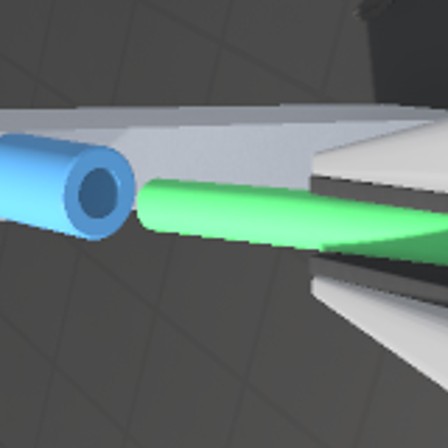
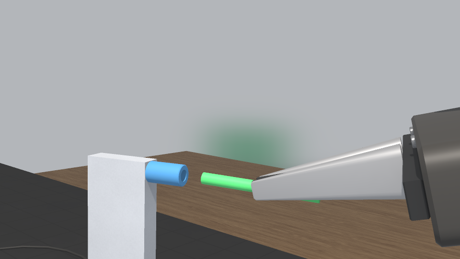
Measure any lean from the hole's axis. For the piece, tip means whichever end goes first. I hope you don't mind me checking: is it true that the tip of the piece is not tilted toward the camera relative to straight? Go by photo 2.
No
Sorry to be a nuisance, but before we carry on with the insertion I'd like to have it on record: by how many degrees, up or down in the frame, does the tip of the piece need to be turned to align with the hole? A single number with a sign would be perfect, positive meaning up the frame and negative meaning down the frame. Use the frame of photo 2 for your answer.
-2°
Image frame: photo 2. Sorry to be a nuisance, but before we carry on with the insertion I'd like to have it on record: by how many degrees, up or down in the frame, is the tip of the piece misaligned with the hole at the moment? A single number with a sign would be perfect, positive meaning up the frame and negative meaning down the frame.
+2°
